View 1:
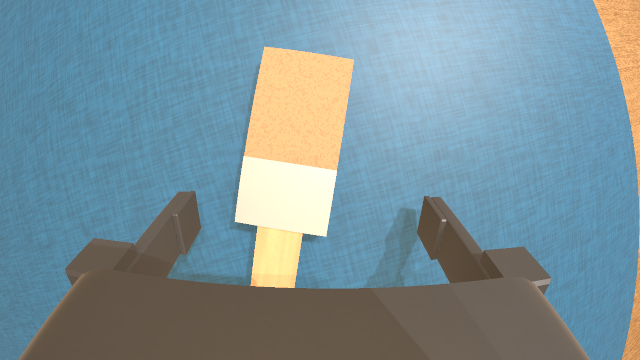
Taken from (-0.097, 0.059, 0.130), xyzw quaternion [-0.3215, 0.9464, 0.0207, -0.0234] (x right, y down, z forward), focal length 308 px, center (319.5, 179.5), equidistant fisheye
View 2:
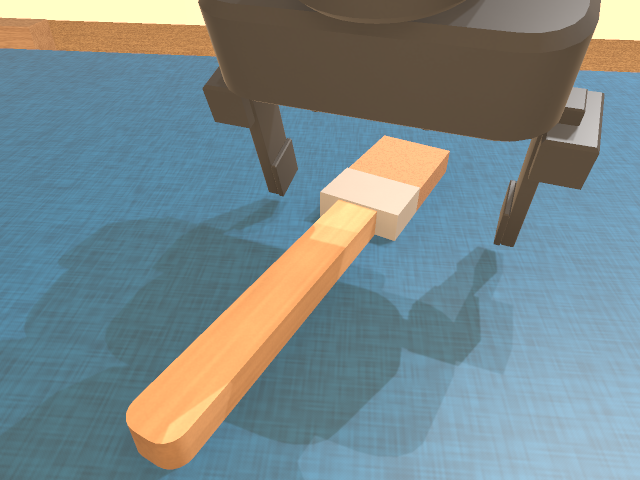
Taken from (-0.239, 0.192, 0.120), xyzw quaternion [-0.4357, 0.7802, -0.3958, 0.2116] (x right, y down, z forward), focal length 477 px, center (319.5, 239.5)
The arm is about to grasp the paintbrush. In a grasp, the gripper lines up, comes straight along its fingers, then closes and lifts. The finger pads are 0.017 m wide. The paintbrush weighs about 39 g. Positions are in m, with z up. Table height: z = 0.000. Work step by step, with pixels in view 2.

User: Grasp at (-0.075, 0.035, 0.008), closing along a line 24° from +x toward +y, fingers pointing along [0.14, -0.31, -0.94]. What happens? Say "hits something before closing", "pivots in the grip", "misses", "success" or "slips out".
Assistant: Open fingertips: (333, 135) and (493, 182)
Their height above the table: 0.008 m
Way in: clear.
The fingers overlap it by 0.007 m from their tips.
Width at the pads: 0.037 m
Once gripped, the pads press on it about 5° from head-on.
Weight: about 39 g
Center of mass: (346, 227)
The pads can hold that.
Answer: success
